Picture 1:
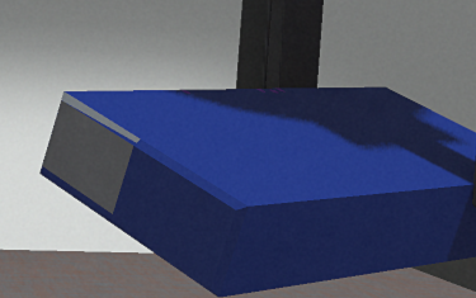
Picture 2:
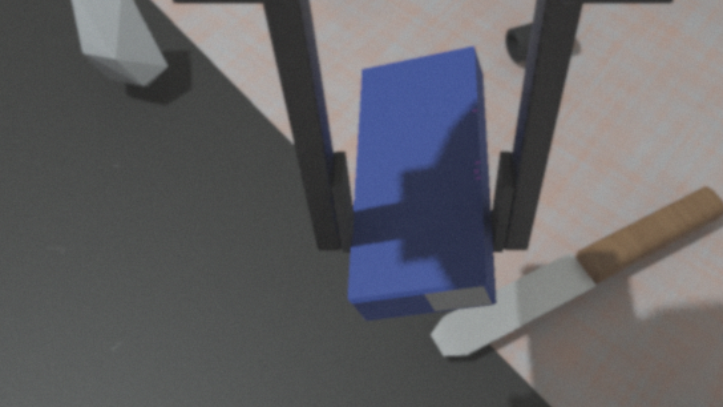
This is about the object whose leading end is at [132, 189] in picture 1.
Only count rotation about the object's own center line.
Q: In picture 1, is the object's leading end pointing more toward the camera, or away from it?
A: toward
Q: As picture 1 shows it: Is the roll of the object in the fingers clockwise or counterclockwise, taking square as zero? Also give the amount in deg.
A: clockwise, 16.2°
